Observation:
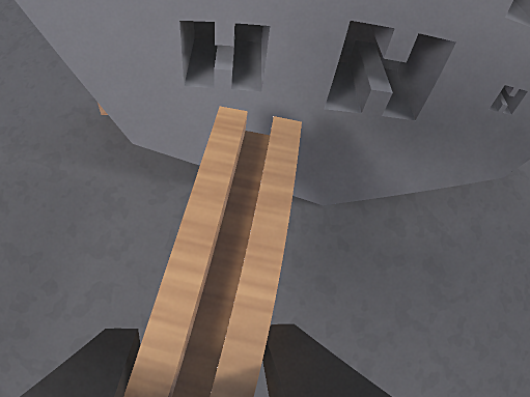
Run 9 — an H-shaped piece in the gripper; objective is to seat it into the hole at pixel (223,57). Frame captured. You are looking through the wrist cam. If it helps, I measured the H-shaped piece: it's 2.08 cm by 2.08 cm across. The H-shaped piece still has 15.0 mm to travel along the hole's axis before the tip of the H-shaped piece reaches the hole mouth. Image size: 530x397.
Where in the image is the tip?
(256, 140)
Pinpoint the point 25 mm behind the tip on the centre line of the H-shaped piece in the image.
(237, 221)
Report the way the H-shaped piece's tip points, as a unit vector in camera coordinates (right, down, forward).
[0.26, -0.79, 0.56]
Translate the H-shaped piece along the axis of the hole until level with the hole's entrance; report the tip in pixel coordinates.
(257, 102)
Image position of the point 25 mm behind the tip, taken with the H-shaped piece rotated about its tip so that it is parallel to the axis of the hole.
(253, 224)
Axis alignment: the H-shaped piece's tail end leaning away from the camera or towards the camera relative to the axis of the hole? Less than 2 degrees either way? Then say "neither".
neither
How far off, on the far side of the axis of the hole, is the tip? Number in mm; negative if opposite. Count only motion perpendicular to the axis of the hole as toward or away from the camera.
+16
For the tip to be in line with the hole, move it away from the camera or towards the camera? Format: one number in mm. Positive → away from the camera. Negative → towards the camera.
-16
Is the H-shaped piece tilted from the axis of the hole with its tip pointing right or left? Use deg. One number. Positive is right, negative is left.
+8.3
